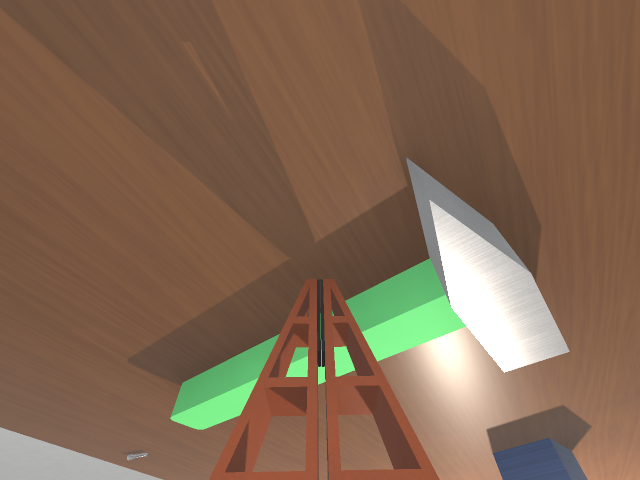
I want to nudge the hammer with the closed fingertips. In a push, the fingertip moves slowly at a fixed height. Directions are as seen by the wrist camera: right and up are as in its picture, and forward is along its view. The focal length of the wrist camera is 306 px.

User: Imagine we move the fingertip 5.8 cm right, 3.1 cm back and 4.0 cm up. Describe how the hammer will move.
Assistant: It slides, and turns clockwise by about 30° (seen from above).

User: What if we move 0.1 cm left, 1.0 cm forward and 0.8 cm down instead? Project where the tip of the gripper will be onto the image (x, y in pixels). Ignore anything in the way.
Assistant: (317, 302)

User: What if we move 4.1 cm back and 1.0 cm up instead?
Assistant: (320, 275)

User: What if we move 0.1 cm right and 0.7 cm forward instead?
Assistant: (321, 285)
